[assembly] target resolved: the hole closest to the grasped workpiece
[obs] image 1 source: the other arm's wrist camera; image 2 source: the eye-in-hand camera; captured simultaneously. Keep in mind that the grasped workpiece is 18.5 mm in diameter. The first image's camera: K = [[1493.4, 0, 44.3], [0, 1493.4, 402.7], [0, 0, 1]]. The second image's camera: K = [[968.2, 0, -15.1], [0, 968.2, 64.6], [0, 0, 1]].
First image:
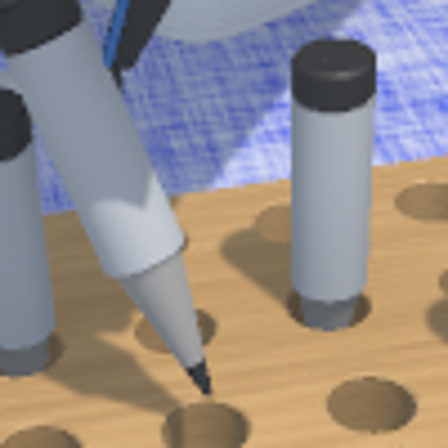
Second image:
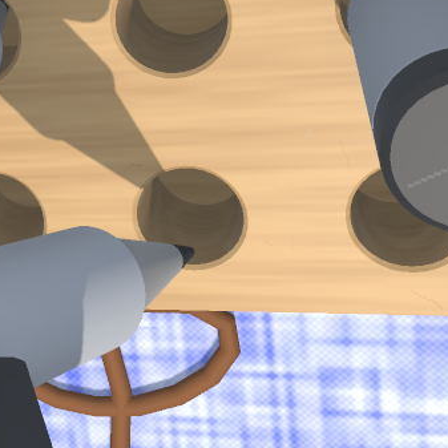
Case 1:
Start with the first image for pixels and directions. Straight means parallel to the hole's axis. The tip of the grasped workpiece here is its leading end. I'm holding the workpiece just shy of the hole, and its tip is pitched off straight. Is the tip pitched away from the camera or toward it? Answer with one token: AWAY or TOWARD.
TOWARD
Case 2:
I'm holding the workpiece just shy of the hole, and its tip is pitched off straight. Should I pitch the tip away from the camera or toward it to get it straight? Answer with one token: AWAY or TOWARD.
AWAY
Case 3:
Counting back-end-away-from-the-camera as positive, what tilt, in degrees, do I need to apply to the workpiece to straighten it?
-15 degrees
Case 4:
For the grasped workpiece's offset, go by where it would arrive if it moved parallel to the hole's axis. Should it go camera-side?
No.
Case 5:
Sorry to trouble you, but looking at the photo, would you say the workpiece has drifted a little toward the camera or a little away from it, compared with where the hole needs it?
toward
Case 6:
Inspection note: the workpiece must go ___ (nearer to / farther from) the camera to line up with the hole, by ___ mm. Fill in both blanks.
Farther from, 1 mm
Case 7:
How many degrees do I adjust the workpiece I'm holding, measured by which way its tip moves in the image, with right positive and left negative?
-20°
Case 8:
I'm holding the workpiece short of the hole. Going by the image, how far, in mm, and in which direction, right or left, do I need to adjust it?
1 mm, left
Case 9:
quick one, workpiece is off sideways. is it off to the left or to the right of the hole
to the right
